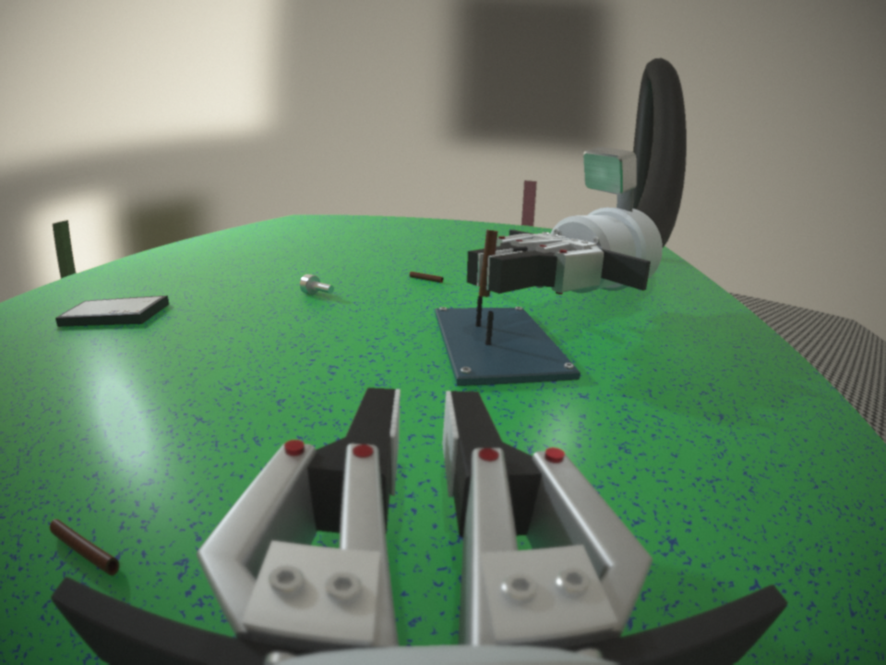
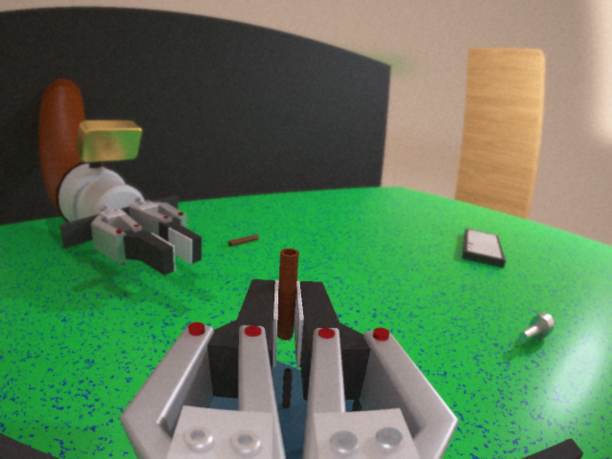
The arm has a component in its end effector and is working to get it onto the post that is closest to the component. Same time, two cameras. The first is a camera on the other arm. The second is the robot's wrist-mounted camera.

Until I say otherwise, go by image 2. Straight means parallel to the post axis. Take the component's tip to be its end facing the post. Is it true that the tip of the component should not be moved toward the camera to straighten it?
No
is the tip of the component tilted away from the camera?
yes
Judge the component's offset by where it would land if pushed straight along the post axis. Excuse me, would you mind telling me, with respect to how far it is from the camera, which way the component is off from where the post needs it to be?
Too far from the camera
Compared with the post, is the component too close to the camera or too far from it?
Too far
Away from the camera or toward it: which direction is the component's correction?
Toward the camera.
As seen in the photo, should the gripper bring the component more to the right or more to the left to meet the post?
It should bring it more to the right.
